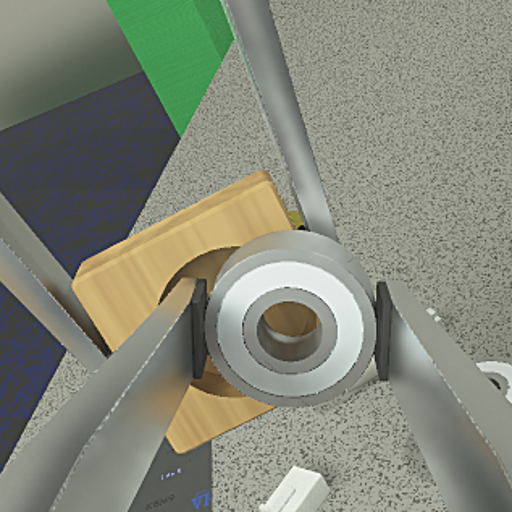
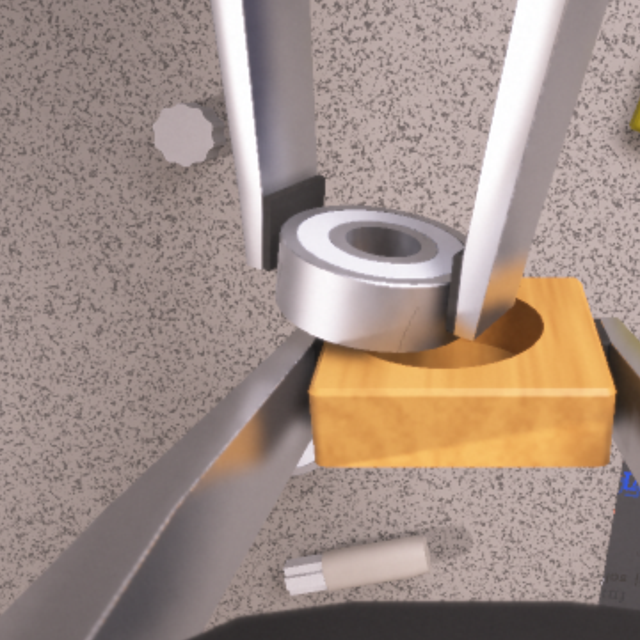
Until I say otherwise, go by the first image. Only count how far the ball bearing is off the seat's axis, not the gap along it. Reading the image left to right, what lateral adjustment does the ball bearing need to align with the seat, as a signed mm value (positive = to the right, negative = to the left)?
-14.5 mm
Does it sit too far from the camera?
No.
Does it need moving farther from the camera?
Yes.
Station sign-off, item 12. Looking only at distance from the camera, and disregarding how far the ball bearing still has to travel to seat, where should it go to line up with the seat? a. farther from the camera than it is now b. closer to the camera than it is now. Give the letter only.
a
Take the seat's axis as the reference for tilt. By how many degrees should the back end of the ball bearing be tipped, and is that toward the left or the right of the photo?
10°, toward the right.
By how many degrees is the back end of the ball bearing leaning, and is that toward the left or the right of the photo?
10°, toward the left.
